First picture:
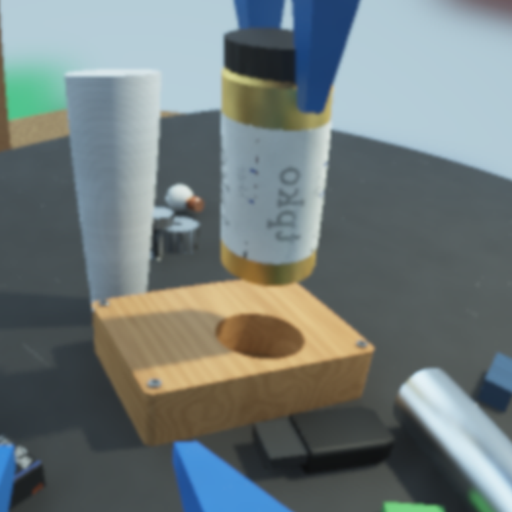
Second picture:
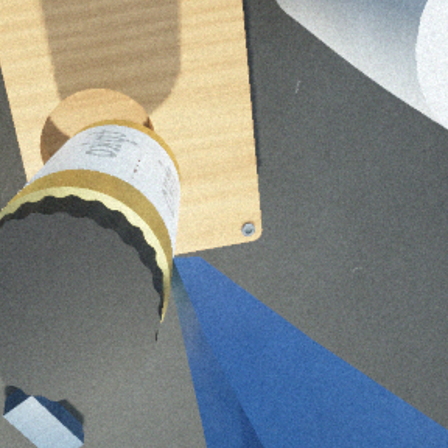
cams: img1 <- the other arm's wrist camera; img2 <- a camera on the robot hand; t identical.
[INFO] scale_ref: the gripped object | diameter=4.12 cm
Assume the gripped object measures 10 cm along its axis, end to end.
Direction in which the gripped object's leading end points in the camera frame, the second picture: [0.12, -0.32, 0.94]
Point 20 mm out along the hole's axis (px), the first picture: [264, 296]
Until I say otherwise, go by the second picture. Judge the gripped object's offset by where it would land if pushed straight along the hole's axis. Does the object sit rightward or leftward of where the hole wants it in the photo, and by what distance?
Rightward, 4 mm
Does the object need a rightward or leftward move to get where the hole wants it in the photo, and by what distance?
Leftward, 4 mm
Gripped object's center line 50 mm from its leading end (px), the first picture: [274, 159]
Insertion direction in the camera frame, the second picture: [-0.06, -0.41, 0.91]
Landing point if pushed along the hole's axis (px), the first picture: [259, 329]
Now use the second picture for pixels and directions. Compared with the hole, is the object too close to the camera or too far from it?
Too far
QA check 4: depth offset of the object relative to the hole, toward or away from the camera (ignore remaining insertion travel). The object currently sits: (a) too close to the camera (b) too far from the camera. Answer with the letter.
b
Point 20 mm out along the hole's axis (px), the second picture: [100, 164]
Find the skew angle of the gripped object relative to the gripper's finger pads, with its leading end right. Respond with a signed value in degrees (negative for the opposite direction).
10
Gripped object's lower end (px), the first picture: [267, 262]
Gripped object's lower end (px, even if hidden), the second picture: [117, 182]
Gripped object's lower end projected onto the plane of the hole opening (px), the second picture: [111, 150]
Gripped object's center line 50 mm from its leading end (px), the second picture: [95, 230]
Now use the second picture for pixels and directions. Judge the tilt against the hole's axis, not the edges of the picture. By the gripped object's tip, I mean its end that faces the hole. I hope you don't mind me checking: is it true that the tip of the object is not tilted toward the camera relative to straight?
Yes
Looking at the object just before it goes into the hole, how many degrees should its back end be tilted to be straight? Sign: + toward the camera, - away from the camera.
-7°
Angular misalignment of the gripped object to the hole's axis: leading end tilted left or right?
Right
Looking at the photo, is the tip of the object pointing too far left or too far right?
It's pointing too far right.
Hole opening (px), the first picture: [260, 334]
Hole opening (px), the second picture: [98, 146]
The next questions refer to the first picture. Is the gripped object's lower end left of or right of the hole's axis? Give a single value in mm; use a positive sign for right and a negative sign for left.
-1
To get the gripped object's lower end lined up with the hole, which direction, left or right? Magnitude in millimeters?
Right, 1 mm
